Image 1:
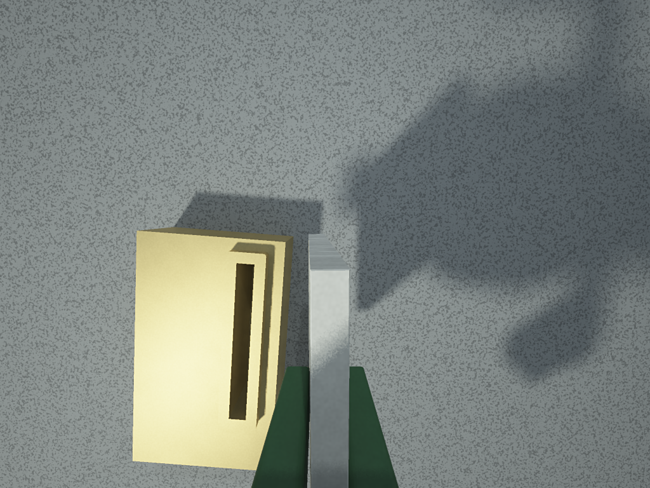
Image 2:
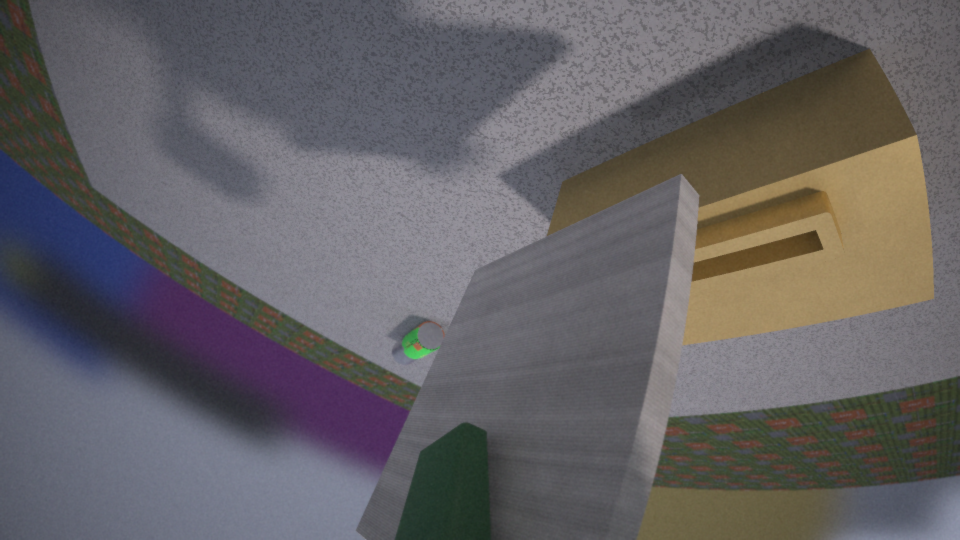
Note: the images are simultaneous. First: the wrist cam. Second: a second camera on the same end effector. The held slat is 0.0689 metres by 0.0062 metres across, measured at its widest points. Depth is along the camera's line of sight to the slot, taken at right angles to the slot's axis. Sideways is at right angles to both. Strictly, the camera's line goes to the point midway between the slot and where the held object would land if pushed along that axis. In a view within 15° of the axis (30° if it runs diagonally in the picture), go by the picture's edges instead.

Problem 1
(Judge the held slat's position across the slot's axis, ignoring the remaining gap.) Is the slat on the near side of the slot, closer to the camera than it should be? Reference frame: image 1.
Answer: Yes

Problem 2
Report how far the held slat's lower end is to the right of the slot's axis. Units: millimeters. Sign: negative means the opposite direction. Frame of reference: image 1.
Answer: +25.1

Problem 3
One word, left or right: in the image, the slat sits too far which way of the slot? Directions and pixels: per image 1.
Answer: right

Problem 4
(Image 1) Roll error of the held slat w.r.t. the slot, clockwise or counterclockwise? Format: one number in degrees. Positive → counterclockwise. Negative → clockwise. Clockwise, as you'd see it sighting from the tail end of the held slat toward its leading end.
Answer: +4.4

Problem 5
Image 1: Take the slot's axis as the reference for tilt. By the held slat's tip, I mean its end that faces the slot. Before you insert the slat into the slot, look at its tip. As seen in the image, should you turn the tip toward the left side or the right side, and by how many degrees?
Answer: The right side, 3.3 degrees
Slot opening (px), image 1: [241, 343]
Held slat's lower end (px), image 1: [316, 318]
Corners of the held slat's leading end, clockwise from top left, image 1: [308, 233], [323, 233], [324, 397], [309, 398]
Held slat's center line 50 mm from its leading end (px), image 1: [322, 383]
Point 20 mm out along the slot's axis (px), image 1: [226, 365]
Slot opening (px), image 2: [692, 272]
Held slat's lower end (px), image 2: [566, 238]
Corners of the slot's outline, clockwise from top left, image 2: [582, 289], [815, 229], [823, 249], [597, 302]
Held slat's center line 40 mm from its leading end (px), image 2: [509, 397]
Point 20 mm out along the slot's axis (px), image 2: [685, 341]
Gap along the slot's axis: 6.7 mm
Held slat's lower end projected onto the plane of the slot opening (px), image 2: [571, 217]
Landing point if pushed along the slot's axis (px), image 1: [316, 312]

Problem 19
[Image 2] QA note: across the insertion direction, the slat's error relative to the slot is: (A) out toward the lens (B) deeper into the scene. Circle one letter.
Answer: A

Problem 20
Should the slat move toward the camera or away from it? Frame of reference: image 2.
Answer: away
